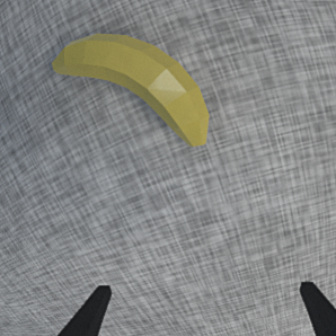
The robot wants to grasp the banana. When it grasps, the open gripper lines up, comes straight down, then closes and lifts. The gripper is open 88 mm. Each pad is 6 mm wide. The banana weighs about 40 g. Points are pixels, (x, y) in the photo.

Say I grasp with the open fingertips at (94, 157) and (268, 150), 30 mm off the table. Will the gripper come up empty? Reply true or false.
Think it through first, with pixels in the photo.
Way in: clear.
Between the pads: nothing. They close 17 mm short of it.
Answer: true
